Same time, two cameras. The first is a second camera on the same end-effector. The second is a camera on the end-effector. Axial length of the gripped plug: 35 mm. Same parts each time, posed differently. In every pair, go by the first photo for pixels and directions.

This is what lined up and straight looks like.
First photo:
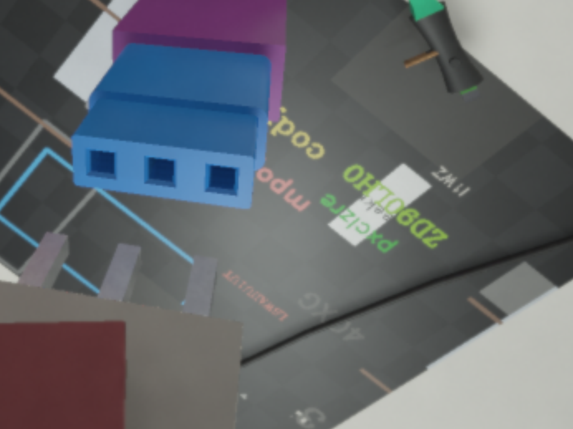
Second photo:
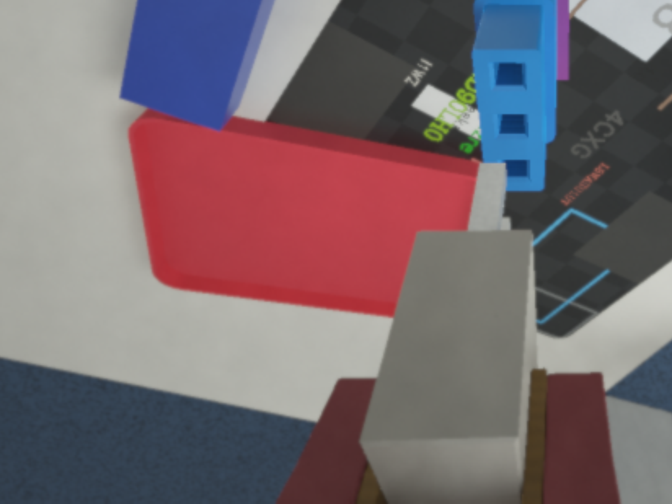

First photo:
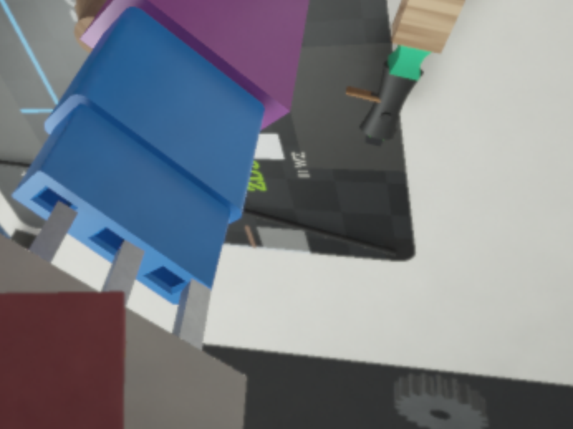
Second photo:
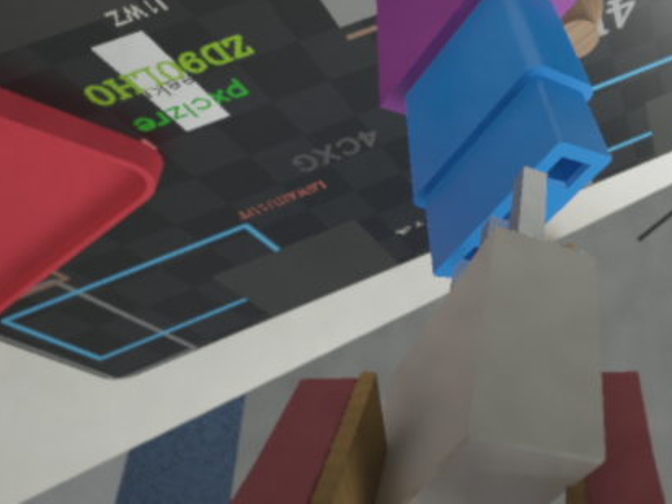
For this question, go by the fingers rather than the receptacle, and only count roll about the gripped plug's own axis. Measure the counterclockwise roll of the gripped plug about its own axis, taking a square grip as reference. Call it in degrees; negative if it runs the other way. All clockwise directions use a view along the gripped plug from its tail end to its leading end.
-27

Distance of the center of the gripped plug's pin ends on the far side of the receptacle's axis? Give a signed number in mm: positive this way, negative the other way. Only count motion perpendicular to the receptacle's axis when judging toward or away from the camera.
-6

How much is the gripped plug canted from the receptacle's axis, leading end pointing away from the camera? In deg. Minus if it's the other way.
18
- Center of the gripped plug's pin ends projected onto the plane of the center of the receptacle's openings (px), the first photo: (136, 234)

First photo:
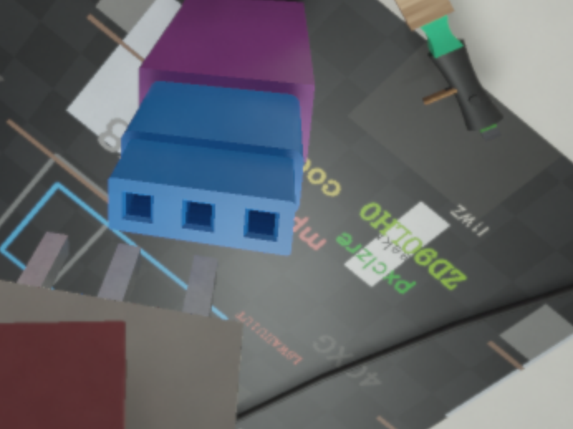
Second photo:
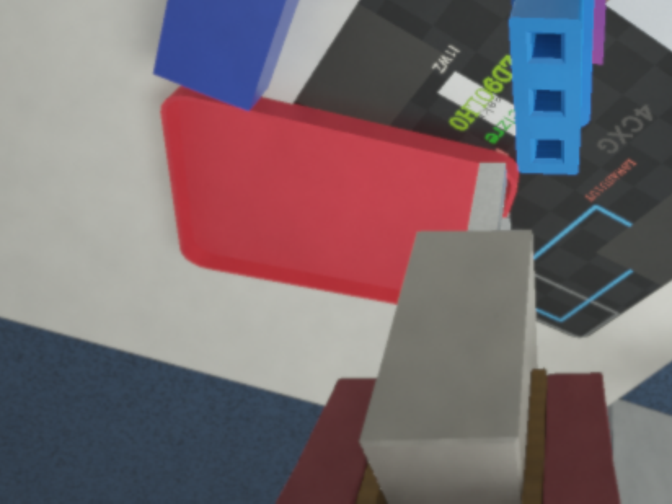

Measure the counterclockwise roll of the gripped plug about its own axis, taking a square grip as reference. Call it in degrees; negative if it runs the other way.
0

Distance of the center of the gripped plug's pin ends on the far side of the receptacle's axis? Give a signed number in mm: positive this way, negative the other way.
-4

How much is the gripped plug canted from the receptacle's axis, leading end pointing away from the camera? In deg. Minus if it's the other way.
-3
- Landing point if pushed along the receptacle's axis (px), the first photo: (157, 183)

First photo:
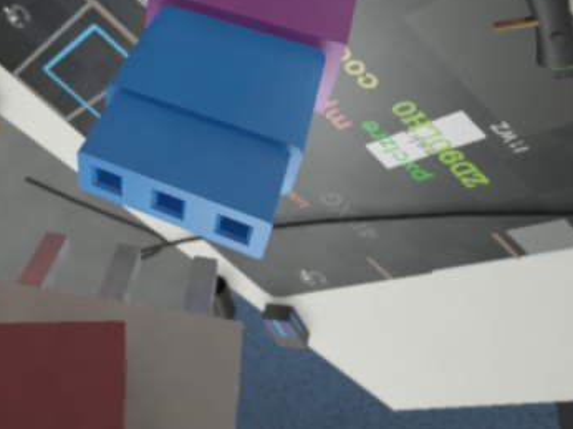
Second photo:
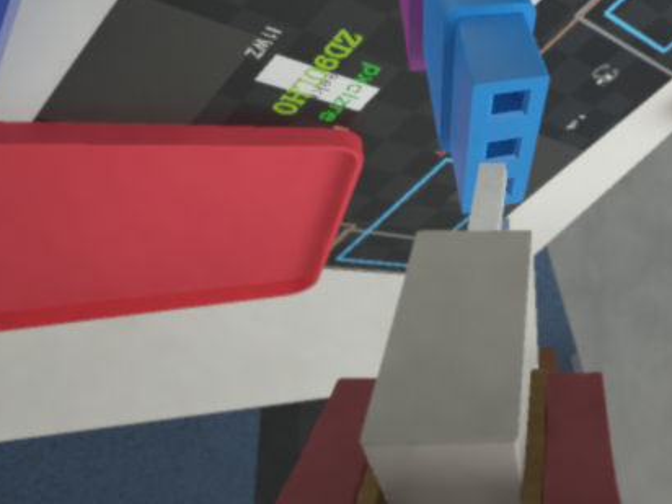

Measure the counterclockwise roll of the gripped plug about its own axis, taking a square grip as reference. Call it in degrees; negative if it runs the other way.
0

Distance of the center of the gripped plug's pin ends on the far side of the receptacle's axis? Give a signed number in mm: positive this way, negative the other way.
-3

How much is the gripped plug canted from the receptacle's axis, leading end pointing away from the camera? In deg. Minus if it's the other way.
20
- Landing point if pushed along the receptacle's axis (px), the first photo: (159, 191)

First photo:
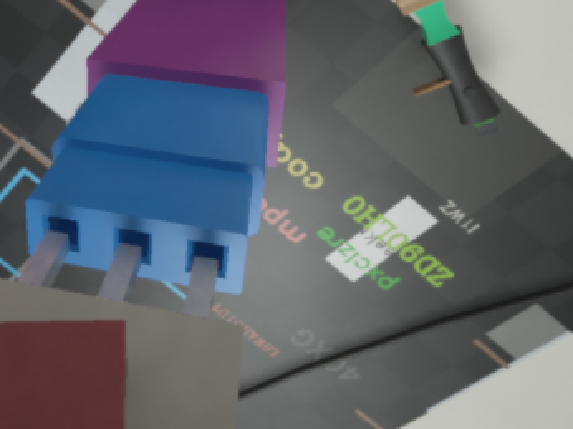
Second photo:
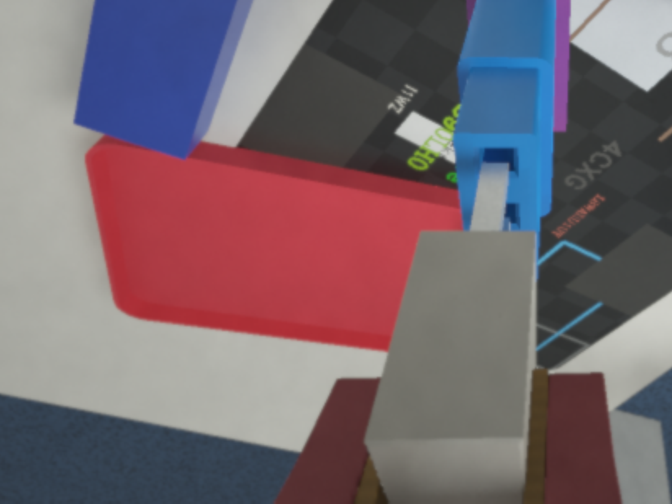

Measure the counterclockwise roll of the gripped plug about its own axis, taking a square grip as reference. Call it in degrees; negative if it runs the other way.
-1

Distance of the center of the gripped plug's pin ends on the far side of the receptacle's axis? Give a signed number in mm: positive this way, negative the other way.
0

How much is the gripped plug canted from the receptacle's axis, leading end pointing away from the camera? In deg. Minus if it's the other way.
0
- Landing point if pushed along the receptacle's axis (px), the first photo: (132, 246)
